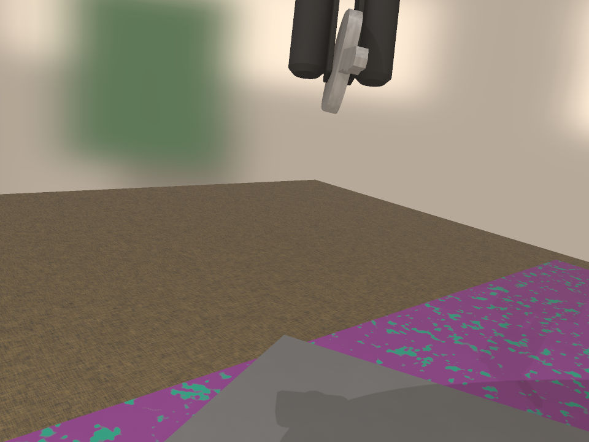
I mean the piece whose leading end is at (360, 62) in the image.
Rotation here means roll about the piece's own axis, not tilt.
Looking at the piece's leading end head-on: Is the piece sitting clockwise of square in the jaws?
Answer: yes
